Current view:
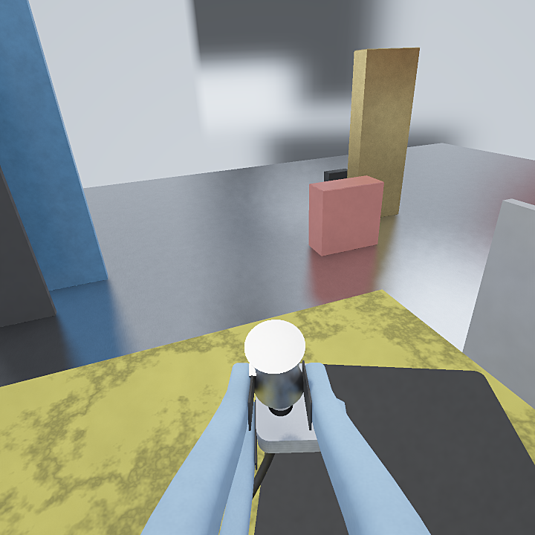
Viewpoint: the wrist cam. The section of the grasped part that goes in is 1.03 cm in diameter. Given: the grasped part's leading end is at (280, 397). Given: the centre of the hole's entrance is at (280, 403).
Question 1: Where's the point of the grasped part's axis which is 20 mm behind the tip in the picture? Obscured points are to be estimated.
(277, 373)

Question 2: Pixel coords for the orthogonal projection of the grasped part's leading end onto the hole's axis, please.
(281, 381)

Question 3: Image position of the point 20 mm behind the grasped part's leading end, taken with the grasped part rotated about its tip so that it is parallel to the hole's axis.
(281, 373)

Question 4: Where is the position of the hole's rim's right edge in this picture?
(293, 404)

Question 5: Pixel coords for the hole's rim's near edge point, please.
(280, 416)

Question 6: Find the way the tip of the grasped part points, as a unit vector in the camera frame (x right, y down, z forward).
[0.07, 0.68, 0.73]

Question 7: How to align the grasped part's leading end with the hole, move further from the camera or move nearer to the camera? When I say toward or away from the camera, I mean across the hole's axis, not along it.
further

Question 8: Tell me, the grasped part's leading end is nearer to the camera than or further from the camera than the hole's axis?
nearer

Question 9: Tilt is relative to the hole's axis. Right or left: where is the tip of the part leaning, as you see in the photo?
right

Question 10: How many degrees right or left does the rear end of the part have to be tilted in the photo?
3° right.

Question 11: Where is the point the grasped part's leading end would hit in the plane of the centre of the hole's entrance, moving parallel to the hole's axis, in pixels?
(279, 418)

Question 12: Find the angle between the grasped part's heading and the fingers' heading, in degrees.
54

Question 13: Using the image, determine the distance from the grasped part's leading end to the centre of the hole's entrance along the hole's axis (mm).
22.1

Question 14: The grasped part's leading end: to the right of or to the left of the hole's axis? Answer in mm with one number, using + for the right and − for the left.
0.0

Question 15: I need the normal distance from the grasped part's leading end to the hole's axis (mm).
6.6
